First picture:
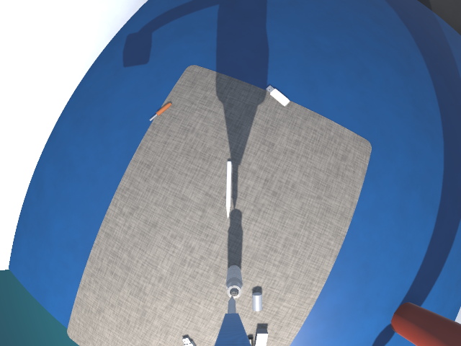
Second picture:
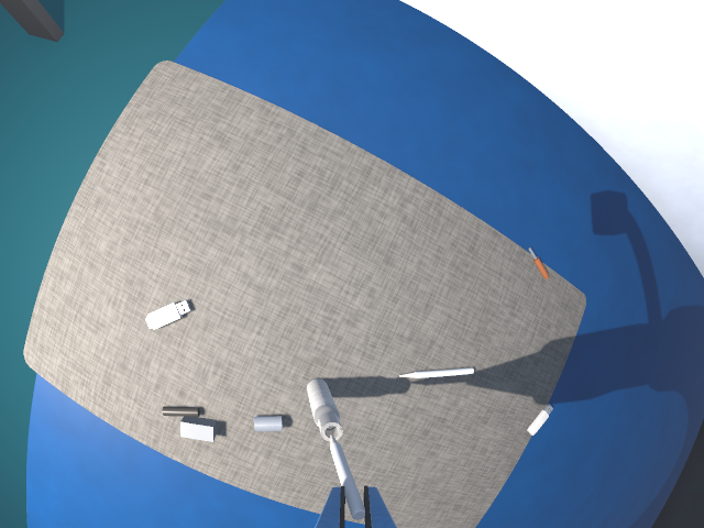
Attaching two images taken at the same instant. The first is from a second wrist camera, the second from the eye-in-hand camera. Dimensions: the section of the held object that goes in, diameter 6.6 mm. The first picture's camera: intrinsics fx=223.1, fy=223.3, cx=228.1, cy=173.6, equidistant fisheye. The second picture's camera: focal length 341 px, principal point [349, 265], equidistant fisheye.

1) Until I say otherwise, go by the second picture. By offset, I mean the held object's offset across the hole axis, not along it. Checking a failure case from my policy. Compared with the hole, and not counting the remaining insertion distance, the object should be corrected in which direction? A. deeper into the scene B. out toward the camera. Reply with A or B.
A
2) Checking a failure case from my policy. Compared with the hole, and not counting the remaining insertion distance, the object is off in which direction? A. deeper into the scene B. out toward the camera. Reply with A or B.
B
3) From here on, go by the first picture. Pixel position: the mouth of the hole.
[234, 292]
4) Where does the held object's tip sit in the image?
[232, 296]
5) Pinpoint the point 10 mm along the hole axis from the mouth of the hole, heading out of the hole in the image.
[234, 294]
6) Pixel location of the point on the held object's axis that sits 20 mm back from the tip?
[231, 302]
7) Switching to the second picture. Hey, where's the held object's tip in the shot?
[331, 435]
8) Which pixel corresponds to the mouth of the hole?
[331, 432]
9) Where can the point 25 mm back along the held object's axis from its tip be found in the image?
[337, 451]
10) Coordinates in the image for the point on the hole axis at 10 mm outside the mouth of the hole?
[334, 437]
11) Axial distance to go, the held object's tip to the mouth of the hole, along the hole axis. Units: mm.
10.0 mm
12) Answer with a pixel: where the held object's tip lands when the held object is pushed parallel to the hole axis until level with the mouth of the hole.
[329, 429]
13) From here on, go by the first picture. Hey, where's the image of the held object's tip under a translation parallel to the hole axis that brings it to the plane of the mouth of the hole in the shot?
[232, 293]
